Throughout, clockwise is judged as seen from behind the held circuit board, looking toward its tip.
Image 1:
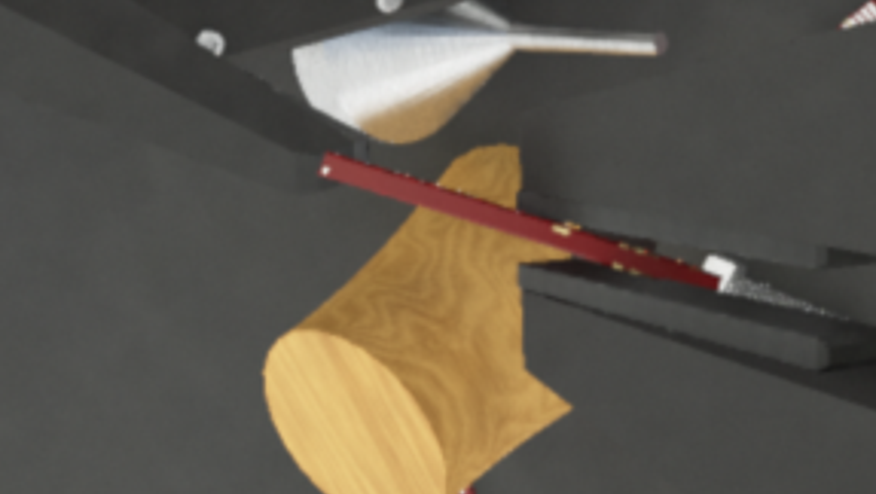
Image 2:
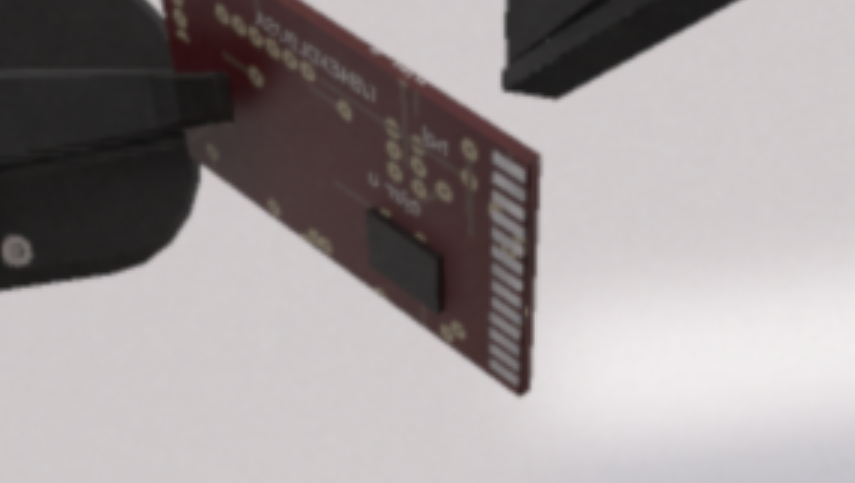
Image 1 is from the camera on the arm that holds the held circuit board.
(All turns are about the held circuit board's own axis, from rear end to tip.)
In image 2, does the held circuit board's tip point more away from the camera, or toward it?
toward
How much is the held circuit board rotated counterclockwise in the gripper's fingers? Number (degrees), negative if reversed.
-18
